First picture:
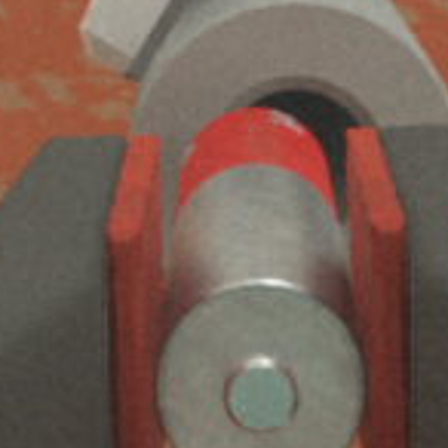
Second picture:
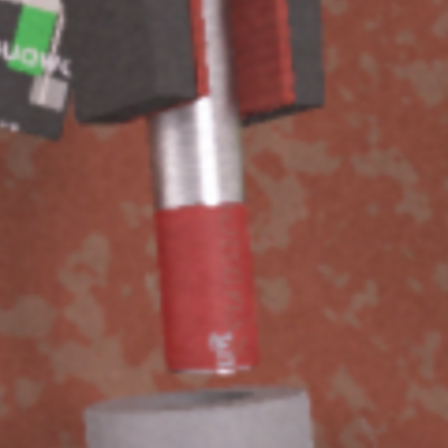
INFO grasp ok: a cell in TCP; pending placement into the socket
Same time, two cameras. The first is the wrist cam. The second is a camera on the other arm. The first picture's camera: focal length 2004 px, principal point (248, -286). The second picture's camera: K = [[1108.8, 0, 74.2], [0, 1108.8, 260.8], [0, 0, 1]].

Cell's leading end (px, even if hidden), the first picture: (254, 181)
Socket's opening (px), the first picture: (295, 168)
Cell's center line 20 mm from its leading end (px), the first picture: (256, 257)
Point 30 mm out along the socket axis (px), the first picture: (318, 285)
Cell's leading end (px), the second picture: (212, 369)
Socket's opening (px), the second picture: (194, 398)
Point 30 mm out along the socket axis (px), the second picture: (170, 129)
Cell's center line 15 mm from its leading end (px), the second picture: (202, 236)
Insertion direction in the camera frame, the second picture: [0.09, 1.00, -0.04]
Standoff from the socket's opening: 2.8 mm
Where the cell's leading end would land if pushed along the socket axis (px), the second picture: (214, 395)
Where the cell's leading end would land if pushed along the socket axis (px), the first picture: (253, 172)
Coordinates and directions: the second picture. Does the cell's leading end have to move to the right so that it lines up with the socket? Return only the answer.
No
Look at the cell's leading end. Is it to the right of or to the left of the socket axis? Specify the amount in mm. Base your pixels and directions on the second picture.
2.3 mm right
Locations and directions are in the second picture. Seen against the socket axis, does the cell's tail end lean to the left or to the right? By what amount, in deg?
1° right
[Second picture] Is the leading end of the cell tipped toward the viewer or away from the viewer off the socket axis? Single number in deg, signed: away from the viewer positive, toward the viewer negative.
-1
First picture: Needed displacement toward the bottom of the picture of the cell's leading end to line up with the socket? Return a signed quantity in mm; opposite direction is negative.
-0.3
